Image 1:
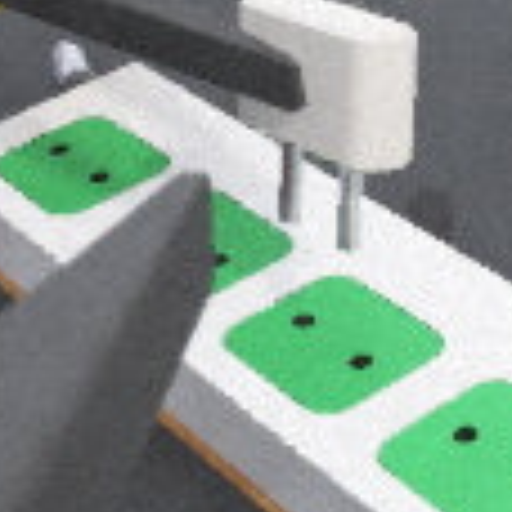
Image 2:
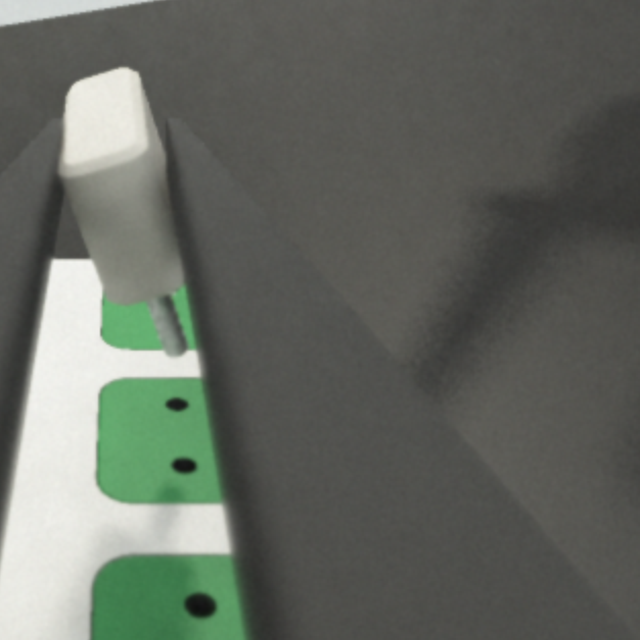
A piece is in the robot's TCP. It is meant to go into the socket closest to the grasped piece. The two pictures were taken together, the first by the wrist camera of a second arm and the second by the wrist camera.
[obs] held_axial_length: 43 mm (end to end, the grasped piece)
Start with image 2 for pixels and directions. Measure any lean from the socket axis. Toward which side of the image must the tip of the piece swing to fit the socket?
Left
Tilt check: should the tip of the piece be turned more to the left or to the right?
left
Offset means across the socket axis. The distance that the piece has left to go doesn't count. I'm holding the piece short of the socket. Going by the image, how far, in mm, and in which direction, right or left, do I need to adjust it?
1.8 mm, right
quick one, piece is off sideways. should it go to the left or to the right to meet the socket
to the right
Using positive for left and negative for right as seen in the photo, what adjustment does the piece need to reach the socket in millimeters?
-1.8 mm
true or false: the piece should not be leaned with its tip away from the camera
true
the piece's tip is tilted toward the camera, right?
no
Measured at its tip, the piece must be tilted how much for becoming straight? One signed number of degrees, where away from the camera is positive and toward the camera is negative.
-8°
